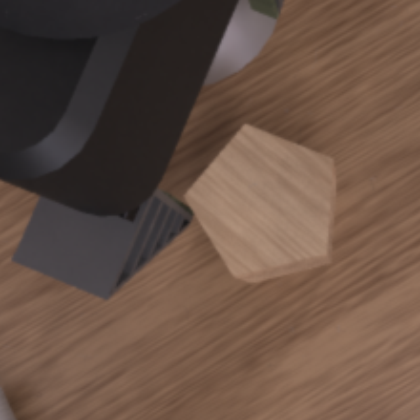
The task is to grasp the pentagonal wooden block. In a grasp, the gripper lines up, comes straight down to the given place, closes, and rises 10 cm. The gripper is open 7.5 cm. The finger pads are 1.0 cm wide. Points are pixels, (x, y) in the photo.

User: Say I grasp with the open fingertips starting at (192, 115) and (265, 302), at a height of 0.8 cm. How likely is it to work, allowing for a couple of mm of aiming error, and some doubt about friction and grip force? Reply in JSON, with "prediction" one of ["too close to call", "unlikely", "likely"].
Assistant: {"prediction": "likely"}
